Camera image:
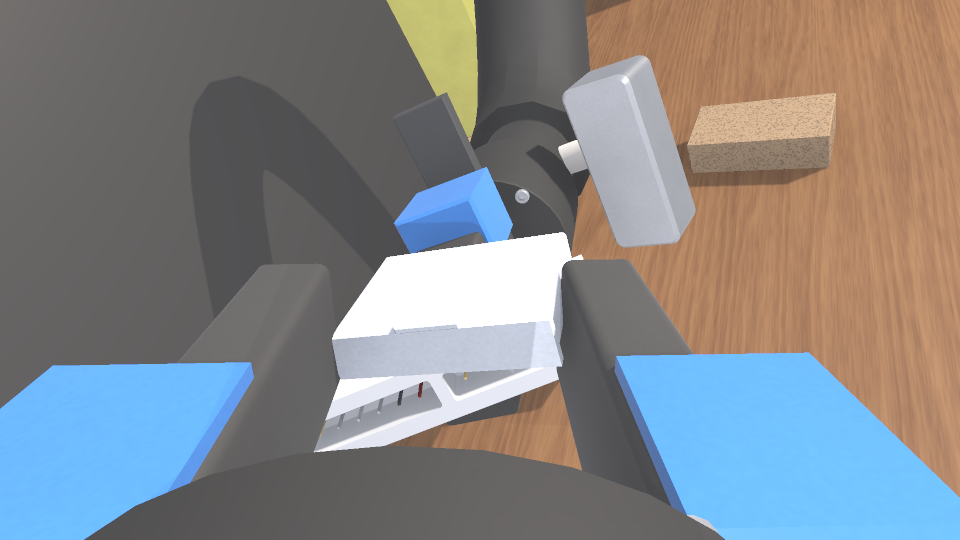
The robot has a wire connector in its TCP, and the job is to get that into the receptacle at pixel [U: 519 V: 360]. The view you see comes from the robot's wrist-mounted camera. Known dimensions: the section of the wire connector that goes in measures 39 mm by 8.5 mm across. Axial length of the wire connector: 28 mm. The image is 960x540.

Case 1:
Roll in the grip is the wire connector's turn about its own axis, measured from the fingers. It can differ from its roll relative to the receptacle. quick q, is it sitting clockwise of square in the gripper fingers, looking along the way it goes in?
no
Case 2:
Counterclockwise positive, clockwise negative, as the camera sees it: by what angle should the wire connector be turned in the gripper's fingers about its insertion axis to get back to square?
-16°
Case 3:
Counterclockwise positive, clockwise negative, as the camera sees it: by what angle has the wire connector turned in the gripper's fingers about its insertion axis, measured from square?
16°
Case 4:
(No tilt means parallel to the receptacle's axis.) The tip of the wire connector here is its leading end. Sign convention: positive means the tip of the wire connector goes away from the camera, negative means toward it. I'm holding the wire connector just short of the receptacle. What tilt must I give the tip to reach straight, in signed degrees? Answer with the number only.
8
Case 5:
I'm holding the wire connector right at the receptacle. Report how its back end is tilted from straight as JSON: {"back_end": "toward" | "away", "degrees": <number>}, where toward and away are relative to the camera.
{"back_end": "away", "degrees": 8}
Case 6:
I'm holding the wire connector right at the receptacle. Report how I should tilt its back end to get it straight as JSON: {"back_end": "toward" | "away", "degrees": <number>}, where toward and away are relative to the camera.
{"back_end": "toward", "degrees": 8}
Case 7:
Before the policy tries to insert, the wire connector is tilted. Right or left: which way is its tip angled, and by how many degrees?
Right, 16 degrees
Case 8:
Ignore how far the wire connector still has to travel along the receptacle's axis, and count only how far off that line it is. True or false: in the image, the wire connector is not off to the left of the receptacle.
False
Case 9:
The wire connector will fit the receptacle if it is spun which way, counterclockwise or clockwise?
counterclockwise
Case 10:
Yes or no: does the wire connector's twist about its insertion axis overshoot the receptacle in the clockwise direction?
Yes
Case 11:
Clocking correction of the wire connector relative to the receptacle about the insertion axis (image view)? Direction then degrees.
CCW 9 deg
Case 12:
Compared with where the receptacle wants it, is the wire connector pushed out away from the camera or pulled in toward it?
Pulled in
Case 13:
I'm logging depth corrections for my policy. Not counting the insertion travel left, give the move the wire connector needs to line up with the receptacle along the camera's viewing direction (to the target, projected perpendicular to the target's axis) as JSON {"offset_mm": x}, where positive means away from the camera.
{"offset_mm": 33.9}
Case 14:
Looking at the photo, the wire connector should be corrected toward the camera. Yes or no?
No
